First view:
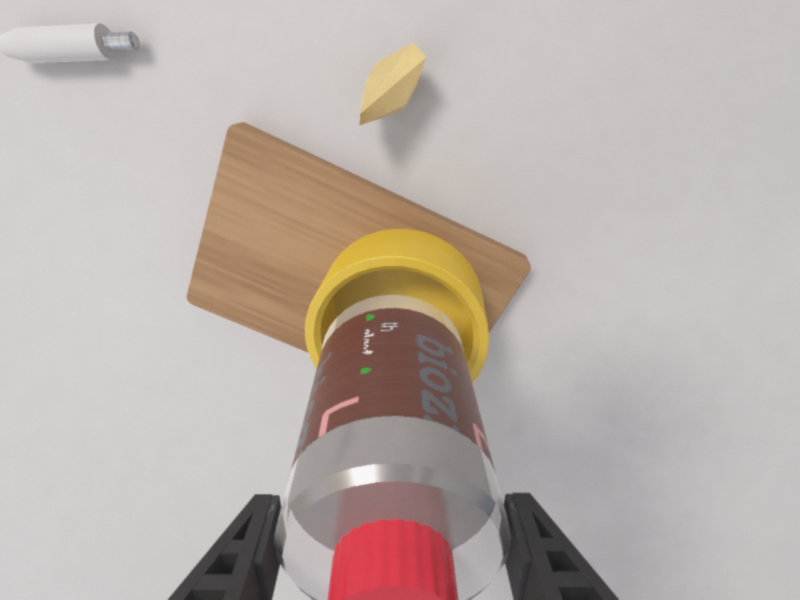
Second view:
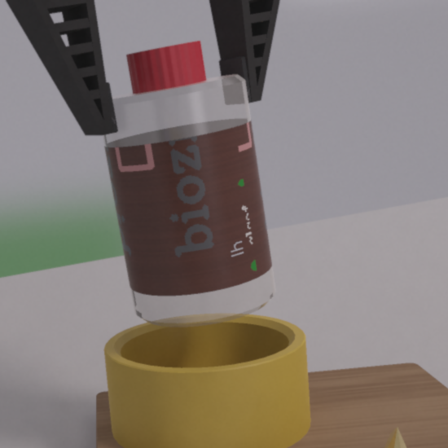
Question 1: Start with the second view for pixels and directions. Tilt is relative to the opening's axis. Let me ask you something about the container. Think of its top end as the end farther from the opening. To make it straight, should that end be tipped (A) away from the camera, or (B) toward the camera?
A

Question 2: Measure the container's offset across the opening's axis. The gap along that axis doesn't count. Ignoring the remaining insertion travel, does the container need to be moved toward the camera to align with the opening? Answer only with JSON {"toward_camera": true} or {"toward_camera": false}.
{"toward_camera": false}

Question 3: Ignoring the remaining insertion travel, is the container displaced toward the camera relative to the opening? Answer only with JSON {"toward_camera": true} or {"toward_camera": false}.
{"toward_camera": true}

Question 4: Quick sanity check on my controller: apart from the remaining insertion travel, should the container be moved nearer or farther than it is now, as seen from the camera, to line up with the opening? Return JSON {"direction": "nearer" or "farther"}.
{"direction": "farther"}

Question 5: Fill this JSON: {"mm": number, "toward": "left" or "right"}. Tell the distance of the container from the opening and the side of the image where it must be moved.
{"mm": 1.5, "toward": "left"}

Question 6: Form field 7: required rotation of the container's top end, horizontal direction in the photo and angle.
Right, 5°
